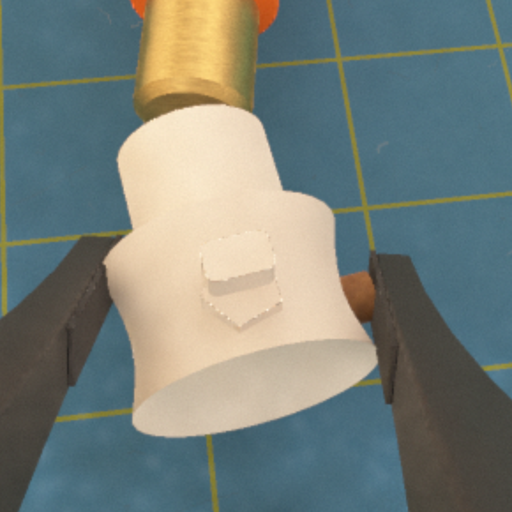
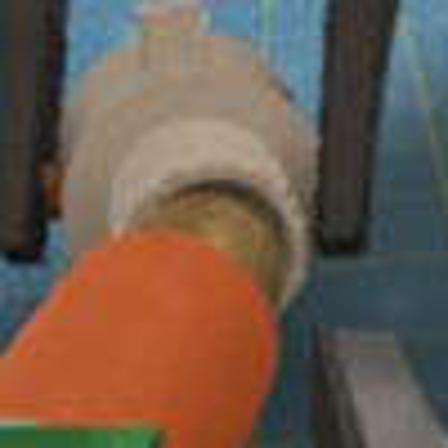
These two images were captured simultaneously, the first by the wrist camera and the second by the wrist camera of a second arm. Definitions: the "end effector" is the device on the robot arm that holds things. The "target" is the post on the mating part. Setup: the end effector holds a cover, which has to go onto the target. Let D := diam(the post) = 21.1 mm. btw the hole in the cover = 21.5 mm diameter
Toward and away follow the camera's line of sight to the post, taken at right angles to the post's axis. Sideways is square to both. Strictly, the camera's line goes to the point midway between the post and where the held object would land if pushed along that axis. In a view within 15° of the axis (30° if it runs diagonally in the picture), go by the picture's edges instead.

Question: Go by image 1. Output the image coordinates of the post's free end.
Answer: (191, 119)
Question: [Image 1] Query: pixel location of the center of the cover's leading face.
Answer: (191, 148)
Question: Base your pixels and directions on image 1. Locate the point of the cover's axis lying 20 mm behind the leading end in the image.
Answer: (219, 248)
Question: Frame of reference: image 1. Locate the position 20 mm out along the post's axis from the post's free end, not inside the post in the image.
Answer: (181, 222)
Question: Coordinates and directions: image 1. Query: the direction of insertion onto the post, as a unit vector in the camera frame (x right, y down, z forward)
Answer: [0.04, -0.92, 0.38]
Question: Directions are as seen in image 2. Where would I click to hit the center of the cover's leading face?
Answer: (214, 254)
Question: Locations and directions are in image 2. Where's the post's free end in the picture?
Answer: (208, 265)
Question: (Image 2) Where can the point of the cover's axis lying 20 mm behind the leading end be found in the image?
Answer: (198, 206)
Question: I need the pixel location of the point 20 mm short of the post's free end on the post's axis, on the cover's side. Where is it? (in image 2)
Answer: (237, 216)
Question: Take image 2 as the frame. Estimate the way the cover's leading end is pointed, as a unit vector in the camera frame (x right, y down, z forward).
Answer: [0.10, 0.39, -0.91]
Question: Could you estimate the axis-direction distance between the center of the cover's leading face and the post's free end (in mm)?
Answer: 6
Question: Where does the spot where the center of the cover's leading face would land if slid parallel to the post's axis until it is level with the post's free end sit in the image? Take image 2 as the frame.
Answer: (205, 269)
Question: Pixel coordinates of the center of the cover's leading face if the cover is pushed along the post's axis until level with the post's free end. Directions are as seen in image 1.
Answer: (194, 120)
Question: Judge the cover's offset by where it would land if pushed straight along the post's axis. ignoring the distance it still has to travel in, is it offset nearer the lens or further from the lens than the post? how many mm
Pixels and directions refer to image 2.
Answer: further from the lens, 1 mm
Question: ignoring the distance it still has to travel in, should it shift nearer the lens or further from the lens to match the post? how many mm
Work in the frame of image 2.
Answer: nearer the lens, 1 mm
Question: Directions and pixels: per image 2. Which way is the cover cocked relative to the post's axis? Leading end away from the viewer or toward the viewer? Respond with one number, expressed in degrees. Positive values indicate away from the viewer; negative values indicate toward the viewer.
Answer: -9
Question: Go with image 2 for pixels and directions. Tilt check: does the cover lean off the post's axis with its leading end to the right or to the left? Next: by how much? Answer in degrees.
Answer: 16° right
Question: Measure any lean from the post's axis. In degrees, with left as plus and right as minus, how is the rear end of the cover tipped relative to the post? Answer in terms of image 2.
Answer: +16°
